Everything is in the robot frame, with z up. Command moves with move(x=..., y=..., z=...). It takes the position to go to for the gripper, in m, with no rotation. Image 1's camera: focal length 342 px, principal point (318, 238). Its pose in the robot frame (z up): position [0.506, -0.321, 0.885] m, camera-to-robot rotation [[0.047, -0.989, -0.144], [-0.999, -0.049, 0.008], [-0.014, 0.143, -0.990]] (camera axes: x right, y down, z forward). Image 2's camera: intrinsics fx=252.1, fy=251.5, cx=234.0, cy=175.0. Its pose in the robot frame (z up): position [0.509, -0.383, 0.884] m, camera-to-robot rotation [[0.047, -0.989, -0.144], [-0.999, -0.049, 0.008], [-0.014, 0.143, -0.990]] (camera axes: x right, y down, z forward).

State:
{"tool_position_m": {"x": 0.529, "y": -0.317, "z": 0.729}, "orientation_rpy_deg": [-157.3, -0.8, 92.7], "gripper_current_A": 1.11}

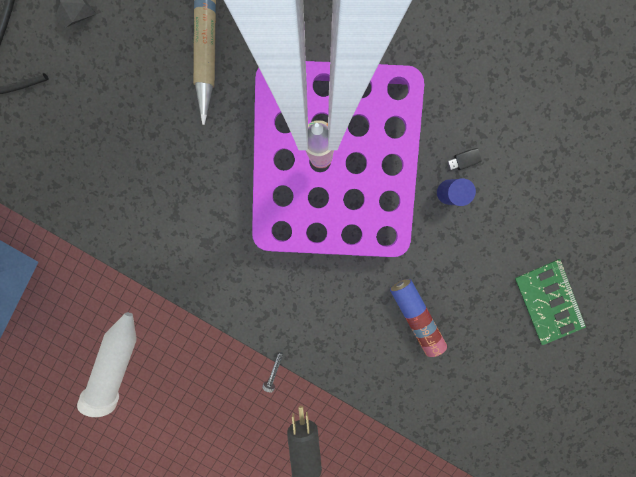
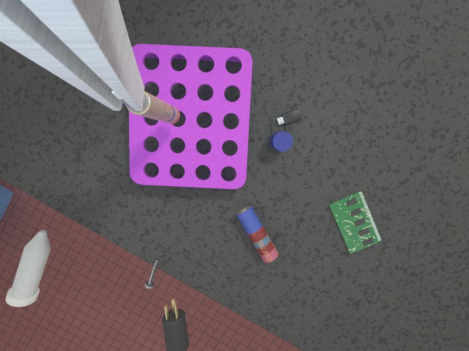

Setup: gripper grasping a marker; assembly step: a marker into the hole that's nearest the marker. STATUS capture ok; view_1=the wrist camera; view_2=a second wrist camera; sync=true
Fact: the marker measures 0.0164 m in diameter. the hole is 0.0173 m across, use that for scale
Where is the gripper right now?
{"x": 0.529, "y": -0.317, "z": 0.729}

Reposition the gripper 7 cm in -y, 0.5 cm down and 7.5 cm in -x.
move(x=0.454, y=-0.387, z=0.724)
